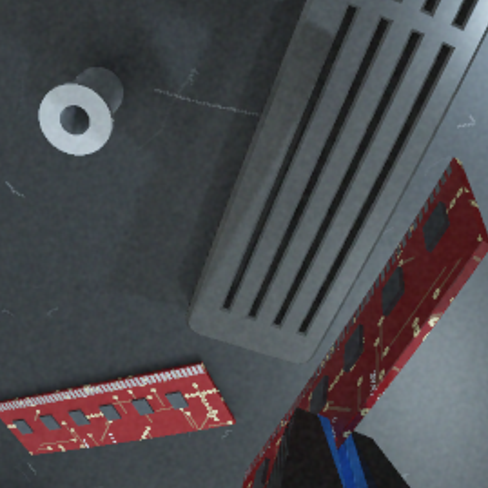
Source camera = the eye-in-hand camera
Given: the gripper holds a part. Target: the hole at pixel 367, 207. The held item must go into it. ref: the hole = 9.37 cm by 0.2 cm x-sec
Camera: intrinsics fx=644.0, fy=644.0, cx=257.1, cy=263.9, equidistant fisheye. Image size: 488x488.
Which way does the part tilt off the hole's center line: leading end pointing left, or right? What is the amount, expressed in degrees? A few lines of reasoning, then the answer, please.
Leading end at (336, 345)
20 mm back along its center line: (330, 410)
If it were straight, that would be at (338, 417)
The difference has a component of 6.8 px left
At about 5.43 px/mm, that's 6.8 / 5.43 = 1.3 mm
Its back end leans asin(1.3 / 20) = 4° that way, so its leading end points right
Answer: Right, 4°
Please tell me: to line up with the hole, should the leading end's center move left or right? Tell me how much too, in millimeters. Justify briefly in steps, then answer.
Leading end at (336, 345), hole at (367, 207)
Gap along the axis ≈ 45.6 mm
Pushed straight in, it lands at (331, 228)
Its miss has a component of 37.2 px left
Scale that way ≈ 3.81 px/mm
Offset = 37.2 / 3.81 = 9.8 mm
Answer: Right, 9.8 mm
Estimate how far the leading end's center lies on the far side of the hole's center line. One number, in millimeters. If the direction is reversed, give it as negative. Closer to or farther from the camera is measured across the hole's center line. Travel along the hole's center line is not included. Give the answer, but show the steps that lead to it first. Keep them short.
Leading end at (336, 345), hole at (367, 207)
Gap along the axis ≈ 45.6 mm
Pushed straight in, it lands at (331, 228)
Its miss has a component of 17.5 px to the far side
Scale that way ≈ 3.26 px/mm
Offset = 17.5 / 3.26 = 5.4 mm
Answer: 5.4
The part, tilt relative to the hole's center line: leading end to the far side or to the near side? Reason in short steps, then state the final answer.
If it were straight, the part would be seen about 42° from end-on
It's seen about 37° from end-on
Its back end leans 42 - 37 = 5° to the near side, so its leading end points to the far side
Answer: Far side
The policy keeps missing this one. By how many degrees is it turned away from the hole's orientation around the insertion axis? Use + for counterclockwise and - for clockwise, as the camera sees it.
-4°
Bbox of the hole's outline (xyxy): [300, 52, 448, 330]
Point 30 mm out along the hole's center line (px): (376, 276)
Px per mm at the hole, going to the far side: 3.3
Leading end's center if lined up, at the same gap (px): (382, 322)
